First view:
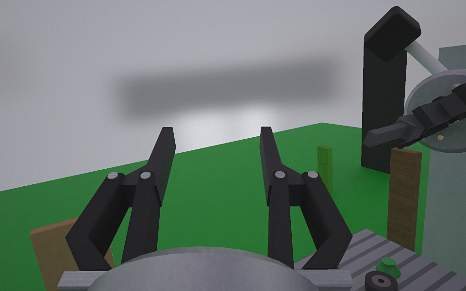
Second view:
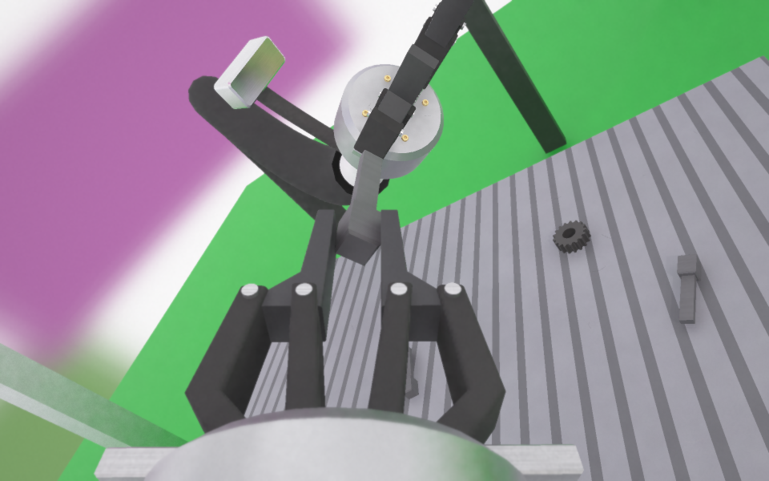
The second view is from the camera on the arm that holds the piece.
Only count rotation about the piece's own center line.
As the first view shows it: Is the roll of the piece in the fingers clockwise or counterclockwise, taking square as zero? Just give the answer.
Counterclockwise
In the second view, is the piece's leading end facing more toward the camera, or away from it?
Away
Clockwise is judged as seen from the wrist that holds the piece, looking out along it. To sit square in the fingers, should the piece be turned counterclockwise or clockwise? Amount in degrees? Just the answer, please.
29° counterclockwise
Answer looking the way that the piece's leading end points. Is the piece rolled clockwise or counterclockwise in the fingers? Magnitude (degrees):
29° clockwise
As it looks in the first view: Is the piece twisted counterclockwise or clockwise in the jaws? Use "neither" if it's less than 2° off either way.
Counterclockwise
